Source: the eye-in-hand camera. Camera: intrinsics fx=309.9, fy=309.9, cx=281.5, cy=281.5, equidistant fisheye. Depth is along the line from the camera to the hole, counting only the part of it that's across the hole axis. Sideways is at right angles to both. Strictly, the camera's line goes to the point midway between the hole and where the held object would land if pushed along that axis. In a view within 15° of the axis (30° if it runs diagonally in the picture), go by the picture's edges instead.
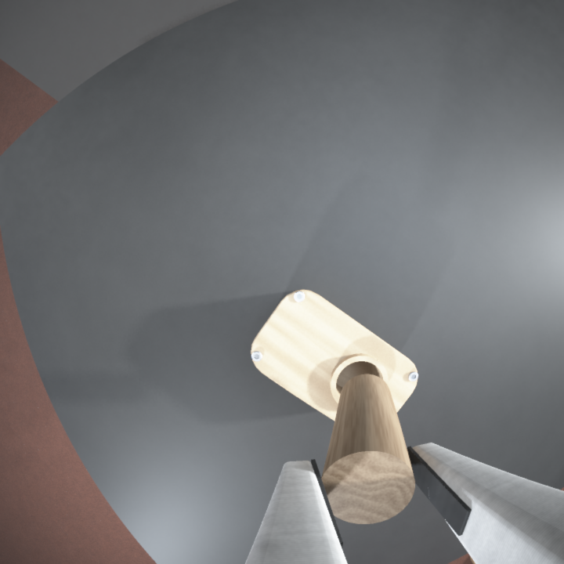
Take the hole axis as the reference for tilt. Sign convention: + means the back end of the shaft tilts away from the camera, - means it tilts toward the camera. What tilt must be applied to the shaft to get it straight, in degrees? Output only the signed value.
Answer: +6.0
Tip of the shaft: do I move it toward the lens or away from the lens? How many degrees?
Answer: Toward the lens, 6.0°
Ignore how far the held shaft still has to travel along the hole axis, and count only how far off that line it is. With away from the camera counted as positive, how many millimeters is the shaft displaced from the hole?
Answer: 2 mm
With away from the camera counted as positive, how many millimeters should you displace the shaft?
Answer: -2 mm
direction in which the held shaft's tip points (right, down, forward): [0.24, 0.03, 0.97]
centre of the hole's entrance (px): (360, 384)
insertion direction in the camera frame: [0.07, 0.02, 1.00]
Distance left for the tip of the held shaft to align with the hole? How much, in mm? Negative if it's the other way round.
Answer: -1
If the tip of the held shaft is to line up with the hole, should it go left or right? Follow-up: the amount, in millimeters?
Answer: 1 mm right
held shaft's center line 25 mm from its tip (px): (366, 423)
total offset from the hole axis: 2 mm
